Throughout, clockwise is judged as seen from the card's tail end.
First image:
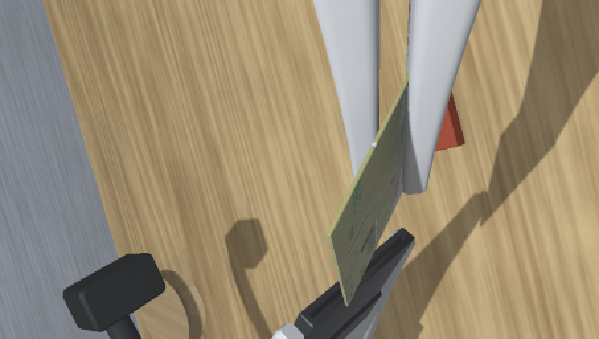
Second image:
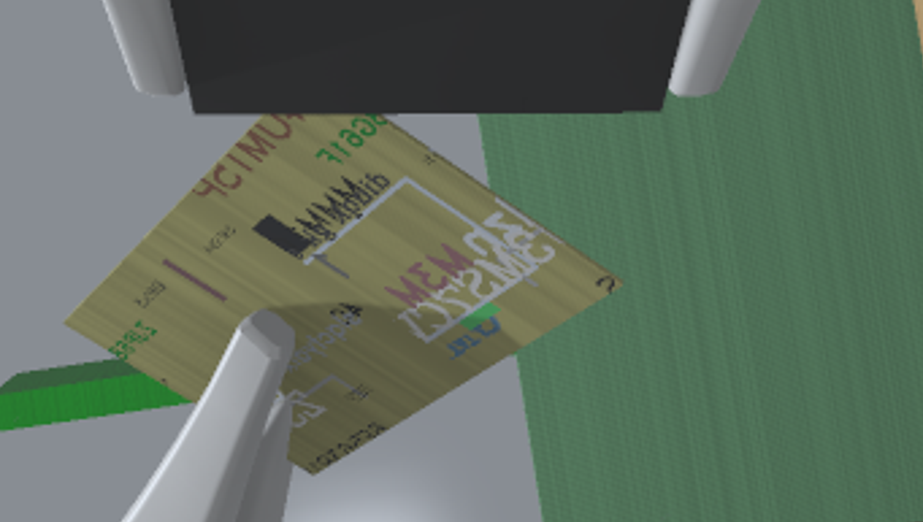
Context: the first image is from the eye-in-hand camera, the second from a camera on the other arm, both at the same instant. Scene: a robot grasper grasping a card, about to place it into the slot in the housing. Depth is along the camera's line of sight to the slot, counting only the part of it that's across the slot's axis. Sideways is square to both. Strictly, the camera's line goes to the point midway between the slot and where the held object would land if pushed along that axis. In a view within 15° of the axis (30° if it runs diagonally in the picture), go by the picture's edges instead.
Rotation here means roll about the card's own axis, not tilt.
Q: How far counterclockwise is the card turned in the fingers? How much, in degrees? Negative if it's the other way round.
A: -26
